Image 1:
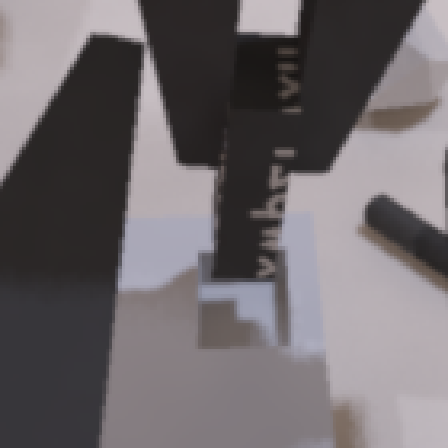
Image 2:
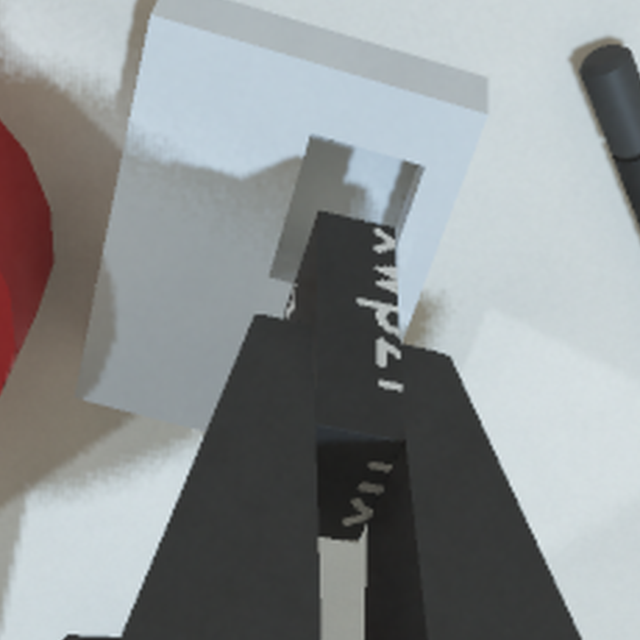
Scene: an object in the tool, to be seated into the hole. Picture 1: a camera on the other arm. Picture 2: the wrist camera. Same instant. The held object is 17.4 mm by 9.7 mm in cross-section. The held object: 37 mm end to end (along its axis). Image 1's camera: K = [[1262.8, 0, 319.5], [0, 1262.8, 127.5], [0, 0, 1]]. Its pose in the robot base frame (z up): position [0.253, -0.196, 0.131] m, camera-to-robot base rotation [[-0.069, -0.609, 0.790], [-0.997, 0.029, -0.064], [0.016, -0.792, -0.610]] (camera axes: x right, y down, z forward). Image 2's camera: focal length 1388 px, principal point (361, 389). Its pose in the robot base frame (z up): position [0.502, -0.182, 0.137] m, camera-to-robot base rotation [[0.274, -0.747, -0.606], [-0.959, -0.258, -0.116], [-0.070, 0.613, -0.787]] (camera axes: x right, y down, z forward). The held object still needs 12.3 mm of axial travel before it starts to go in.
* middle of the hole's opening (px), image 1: (243, 296)
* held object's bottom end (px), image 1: (242, 240)
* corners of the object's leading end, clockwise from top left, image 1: (212, 201), (270, 204), (272, 282), (211, 279)
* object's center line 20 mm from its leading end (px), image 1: (253, 152)
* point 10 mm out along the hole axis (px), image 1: (242, 253)
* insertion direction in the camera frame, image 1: [-0.02, 0.79, 0.61]
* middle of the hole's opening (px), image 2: (344, 223)
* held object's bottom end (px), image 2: (337, 271)
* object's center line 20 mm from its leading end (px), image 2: (337, 380)
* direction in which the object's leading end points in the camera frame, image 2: [-0.01, -0.70, 0.72]
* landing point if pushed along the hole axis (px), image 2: (345, 220)
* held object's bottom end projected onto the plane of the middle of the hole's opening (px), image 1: (243, 294)
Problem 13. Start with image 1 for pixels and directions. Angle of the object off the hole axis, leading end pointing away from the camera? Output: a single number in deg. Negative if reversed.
+5
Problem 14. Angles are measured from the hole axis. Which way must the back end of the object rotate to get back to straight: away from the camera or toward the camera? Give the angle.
Away from the camera, 5°
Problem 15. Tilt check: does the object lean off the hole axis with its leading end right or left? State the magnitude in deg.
6° left
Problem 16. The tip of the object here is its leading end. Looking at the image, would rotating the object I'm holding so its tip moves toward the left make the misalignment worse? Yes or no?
Yes
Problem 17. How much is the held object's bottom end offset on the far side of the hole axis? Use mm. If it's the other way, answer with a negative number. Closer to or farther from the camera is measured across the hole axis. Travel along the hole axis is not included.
0
